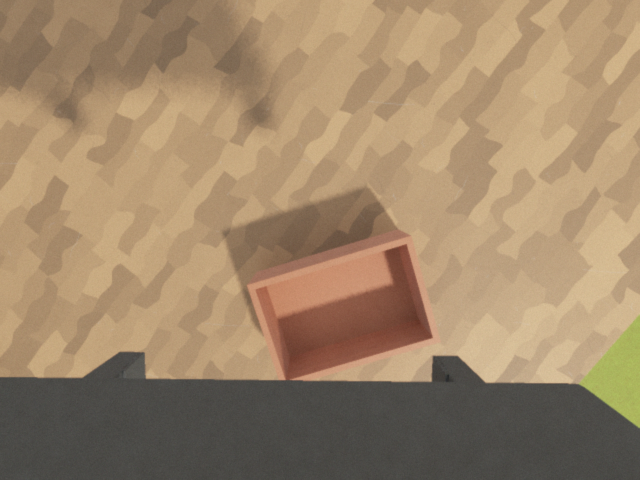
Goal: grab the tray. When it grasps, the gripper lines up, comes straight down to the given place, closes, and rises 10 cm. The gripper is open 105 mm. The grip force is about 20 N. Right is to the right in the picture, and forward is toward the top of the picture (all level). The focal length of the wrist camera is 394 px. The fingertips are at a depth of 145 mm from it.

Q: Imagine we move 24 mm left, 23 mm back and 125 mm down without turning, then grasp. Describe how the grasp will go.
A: It's held firmly, and lifts cleanly.

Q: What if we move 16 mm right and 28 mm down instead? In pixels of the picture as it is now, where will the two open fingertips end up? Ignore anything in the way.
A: (211, 339) and (450, 342)

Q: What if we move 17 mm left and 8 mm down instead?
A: (112, 359) and (383, 362)

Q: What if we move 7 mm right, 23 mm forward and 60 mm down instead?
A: (208, 272) and (414, 275)
